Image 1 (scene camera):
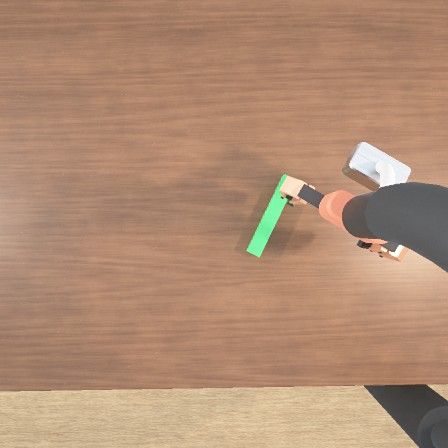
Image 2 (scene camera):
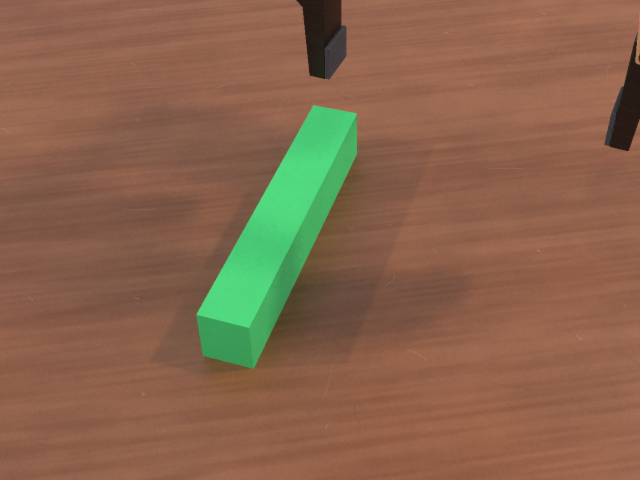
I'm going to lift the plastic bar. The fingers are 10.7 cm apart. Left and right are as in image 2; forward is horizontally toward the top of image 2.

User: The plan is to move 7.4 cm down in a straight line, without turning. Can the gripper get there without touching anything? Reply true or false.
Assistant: false
